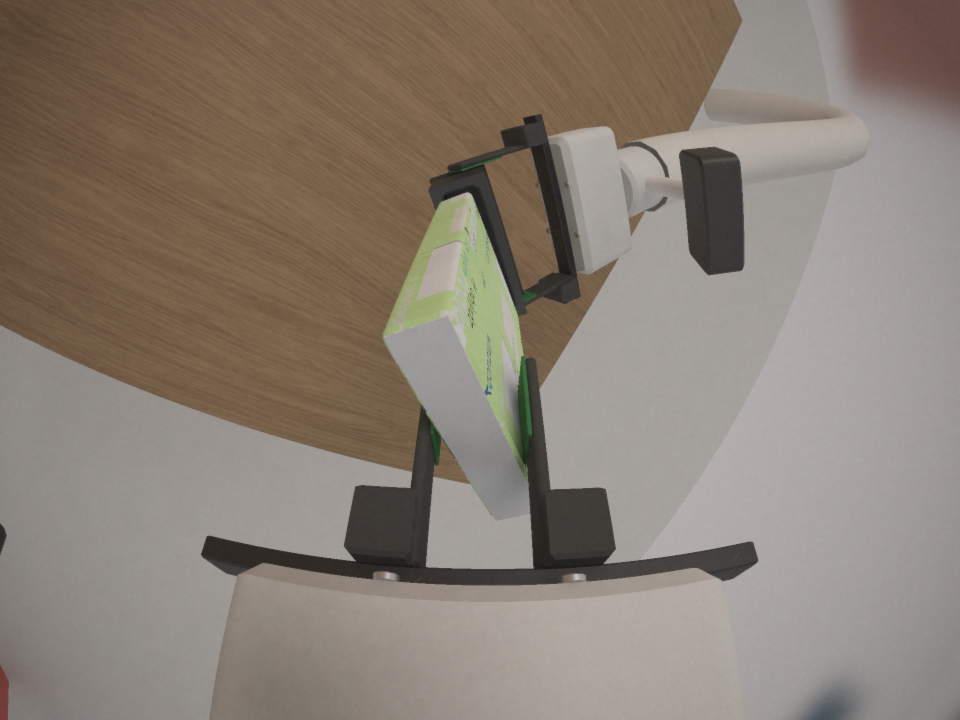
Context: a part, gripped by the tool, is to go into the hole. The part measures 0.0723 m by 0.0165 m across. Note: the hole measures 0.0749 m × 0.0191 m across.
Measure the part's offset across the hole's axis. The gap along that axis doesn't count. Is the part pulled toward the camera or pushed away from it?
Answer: pulled
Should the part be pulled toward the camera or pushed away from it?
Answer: pushed
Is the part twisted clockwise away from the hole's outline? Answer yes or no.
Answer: No
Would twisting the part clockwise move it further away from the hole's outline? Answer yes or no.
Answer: No
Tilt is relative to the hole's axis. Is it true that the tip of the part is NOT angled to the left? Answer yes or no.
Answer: yes
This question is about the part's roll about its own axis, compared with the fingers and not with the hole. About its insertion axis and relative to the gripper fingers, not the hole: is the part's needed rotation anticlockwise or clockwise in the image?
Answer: clockwise
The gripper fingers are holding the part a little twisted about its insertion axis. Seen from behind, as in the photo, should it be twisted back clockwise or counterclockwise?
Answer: Clockwise
